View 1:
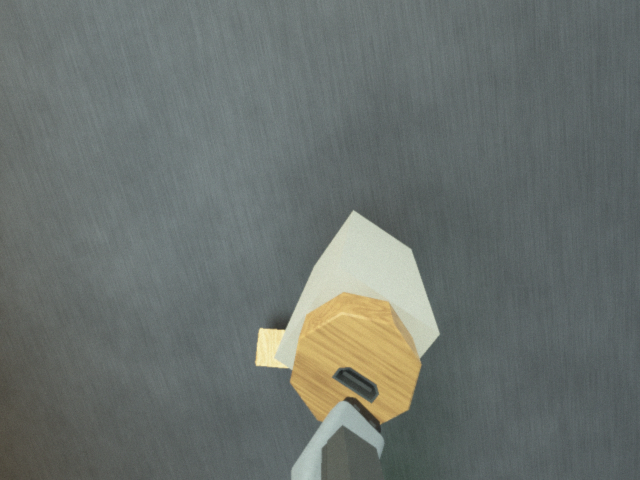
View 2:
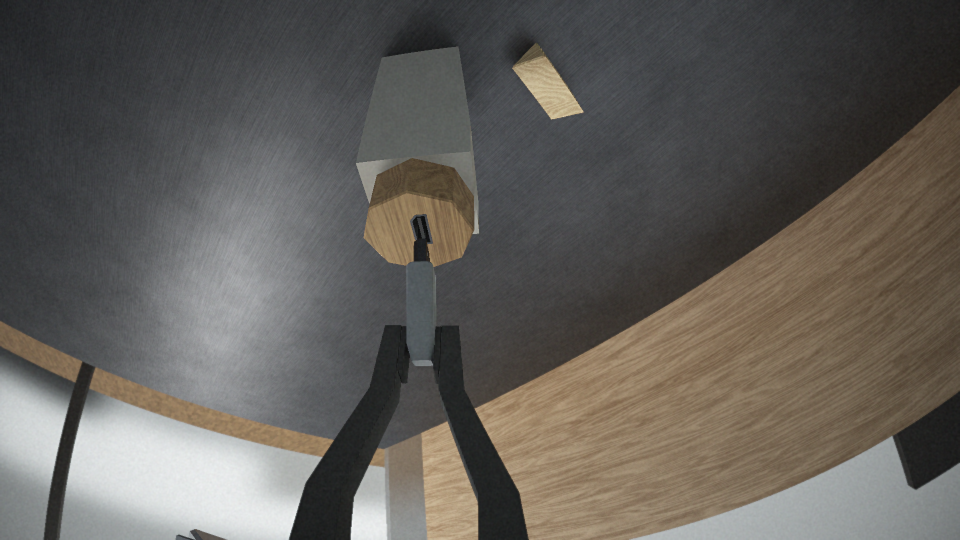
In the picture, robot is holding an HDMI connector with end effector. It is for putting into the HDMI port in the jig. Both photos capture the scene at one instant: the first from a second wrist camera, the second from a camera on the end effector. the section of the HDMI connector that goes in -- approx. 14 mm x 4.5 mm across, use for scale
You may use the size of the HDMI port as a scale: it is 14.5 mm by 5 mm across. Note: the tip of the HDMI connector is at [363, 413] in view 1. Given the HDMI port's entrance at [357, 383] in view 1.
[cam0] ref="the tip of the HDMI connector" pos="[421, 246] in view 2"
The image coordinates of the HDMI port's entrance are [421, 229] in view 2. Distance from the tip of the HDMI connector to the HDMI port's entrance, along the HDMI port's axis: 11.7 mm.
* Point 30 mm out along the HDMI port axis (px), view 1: [357, 448]
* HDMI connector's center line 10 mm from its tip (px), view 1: [355, 430]
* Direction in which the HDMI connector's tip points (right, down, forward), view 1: [0.33, -0.04, 0.94]
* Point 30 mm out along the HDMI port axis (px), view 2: [415, 293]
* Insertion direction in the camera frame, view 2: [-0.02, -0.78, 0.63]
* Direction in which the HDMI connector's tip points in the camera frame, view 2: [-0.05, -0.92, 0.38]
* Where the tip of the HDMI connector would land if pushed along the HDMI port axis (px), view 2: [423, 223]
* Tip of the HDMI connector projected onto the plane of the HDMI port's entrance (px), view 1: [362, 391]
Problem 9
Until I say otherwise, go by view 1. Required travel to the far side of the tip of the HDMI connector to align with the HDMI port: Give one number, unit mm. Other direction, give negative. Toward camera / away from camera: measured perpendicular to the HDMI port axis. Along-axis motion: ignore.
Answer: -3.1
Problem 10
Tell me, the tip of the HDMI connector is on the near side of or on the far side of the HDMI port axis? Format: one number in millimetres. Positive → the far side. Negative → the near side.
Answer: 3.1
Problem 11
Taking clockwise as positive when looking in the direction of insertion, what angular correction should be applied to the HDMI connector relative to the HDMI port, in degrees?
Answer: -4.5°
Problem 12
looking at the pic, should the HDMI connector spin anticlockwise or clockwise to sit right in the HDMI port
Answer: anticlockwise
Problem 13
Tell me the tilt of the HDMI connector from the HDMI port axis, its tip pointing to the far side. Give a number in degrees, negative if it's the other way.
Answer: 9.2
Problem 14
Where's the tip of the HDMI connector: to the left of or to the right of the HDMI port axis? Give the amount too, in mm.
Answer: Right, 1.6 mm
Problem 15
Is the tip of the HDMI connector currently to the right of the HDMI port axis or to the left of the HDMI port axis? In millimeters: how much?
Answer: Right, 1.6 mm
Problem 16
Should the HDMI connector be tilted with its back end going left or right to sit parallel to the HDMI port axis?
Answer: Right
